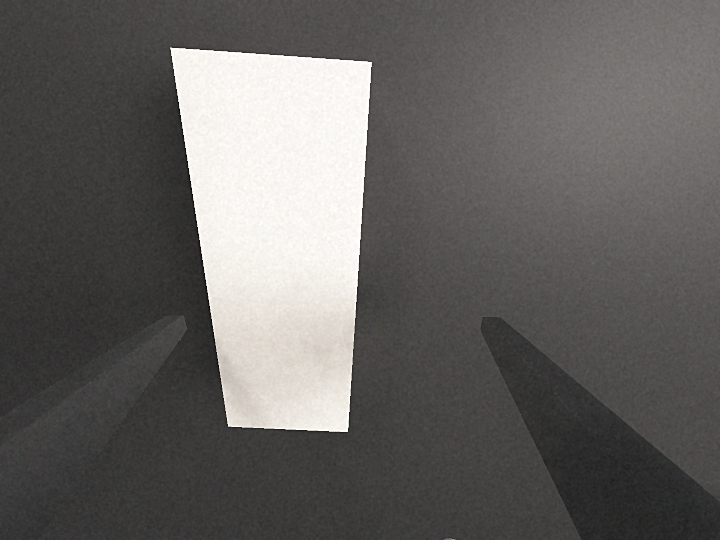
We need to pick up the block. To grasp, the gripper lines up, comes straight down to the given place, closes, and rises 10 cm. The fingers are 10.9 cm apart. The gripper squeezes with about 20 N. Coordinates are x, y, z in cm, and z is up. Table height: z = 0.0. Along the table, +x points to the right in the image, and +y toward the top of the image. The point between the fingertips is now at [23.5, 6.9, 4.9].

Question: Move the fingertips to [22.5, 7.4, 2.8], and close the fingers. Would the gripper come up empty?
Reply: No.
